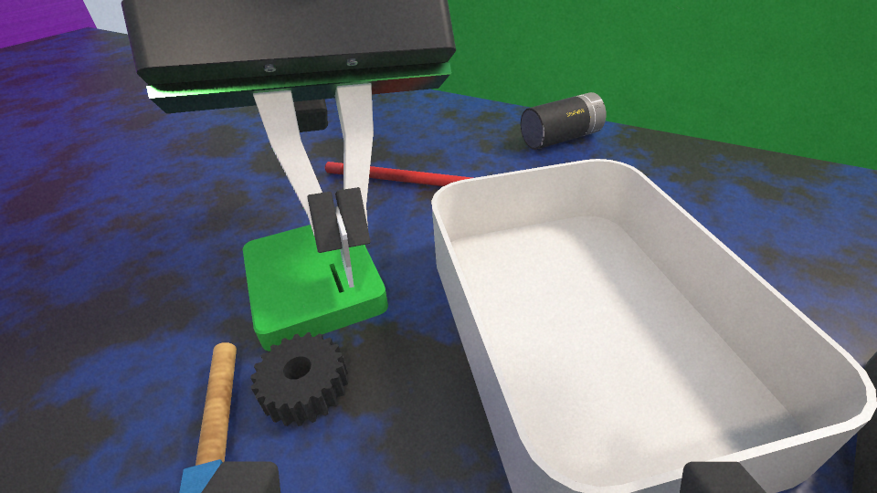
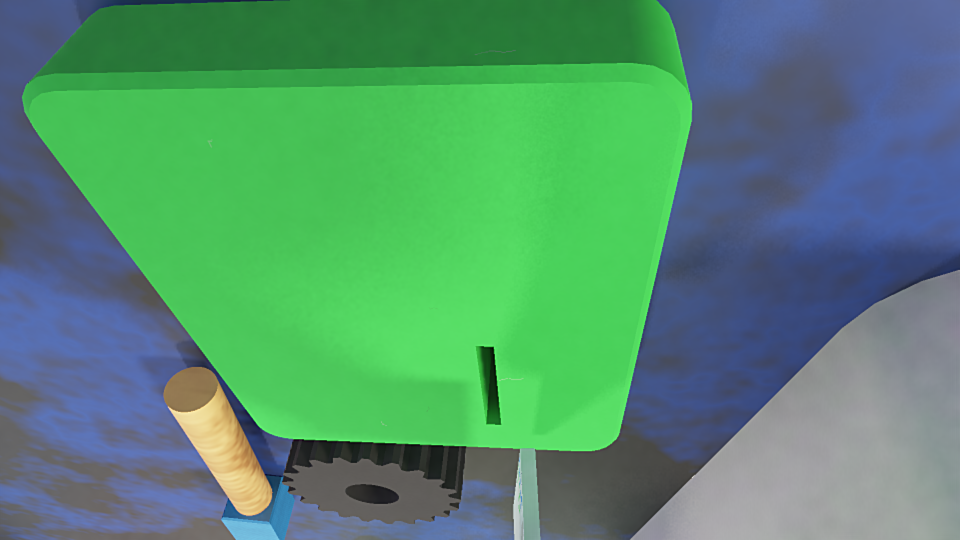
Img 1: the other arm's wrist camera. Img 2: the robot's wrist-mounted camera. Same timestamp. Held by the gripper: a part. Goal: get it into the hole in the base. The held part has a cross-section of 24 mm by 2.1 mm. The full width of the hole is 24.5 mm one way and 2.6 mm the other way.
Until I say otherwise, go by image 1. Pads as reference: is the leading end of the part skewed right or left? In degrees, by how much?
0.0°

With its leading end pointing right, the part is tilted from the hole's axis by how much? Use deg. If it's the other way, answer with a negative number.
-4.3

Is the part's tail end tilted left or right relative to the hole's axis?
right

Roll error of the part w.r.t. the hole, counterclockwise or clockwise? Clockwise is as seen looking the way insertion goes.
clockwise

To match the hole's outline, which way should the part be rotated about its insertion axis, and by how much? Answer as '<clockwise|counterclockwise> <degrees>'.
counterclockwise 3.9

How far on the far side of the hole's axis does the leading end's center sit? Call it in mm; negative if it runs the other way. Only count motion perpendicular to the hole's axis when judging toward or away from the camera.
-9.7

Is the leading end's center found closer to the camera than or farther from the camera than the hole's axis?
closer
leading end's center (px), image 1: [347, 272]
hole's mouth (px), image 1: [336, 277]
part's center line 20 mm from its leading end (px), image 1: [342, 240]
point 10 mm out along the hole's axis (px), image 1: [332, 263]
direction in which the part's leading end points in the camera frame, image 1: [-0.03, 0.78, 0.62]
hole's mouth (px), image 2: [489, 389]
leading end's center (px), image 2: [523, 479]
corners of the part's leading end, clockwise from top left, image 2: [520, 447], [534, 447], [525, 506], [513, 506]
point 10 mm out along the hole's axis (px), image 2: [485, 450]
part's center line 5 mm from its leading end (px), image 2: [524, 511]
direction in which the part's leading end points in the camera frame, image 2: [0.00, -0.77, 0.64]
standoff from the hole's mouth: 10.1 mm
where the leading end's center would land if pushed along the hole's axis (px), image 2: [525, 420]
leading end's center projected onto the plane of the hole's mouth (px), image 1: [351, 286]
